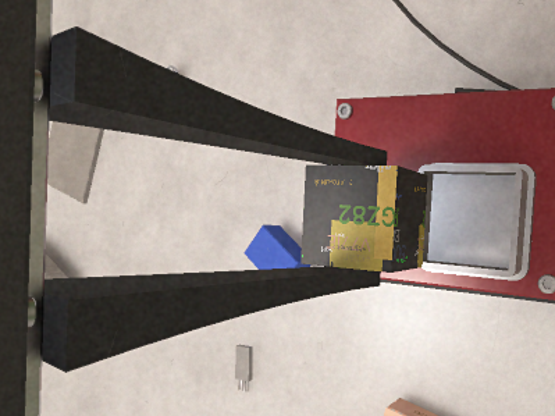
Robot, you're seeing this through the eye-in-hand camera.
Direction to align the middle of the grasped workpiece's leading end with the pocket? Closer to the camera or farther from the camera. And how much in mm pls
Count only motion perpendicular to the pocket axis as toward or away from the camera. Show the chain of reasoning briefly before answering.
Leading end at [383, 219], pocket at [464, 219]
Gap along the axis ≈ 5.7 mm
Pushed straight in, it lands at [389, 219]
Its miss has a component of 74.4 px farther from the camera
Scale that way ≈ 2.68 px/mm
Offset = 74.4 / 2.68 = 27.8 mm
Answer: 27.8 mm closer

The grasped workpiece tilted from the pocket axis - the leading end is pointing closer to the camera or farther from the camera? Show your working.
Leading end at [383, 219]
20 mm back along its center line: [357, 217]
If it were straight, that would be at [355, 217]
The difference has a component of 2.0 px closer to the camera
At about 2.78 px/mm, that's 2.0 / 2.78 = 0.7 mm
Its tail end leans asin(0.7 / 20) = 2° that way, so its leading end points farther from the camera
Answer: Farther
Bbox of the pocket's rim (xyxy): [417, 171, 515, 270]
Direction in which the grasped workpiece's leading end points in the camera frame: [0.41, -0.01, 0.91]
